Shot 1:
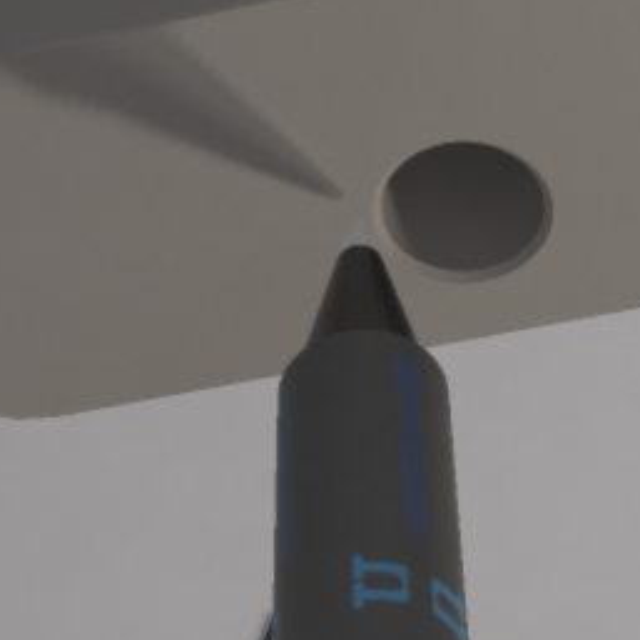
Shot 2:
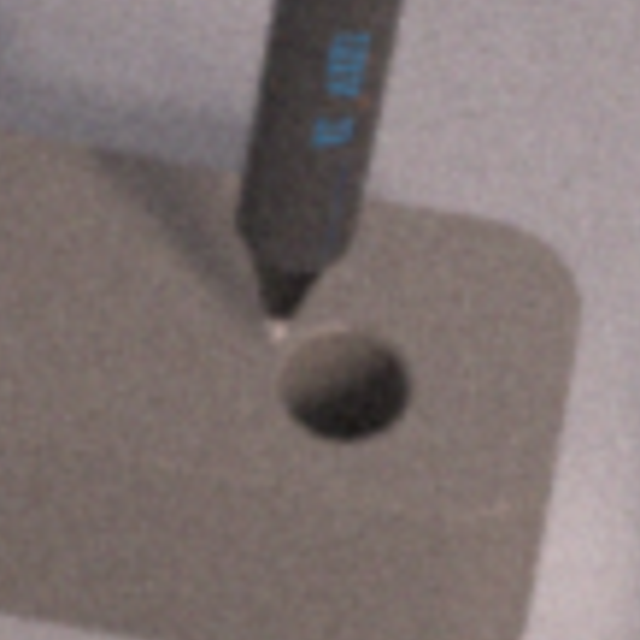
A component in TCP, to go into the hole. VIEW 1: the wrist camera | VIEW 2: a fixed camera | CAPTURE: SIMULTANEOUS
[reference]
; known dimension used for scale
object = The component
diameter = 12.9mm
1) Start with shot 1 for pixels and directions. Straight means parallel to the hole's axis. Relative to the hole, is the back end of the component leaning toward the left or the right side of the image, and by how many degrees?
Toward the right side, 3 degrees
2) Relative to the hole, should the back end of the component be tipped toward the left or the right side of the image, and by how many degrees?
Toward the left side, 3 degrees
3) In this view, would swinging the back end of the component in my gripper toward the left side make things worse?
No
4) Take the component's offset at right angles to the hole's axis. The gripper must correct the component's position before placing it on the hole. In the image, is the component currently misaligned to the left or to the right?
To the left
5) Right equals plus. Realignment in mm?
8.8 mm
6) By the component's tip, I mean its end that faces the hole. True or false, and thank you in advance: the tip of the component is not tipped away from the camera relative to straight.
False
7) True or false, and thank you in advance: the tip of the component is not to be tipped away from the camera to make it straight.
True
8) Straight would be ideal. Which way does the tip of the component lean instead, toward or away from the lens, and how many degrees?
Away from the lens, 2°
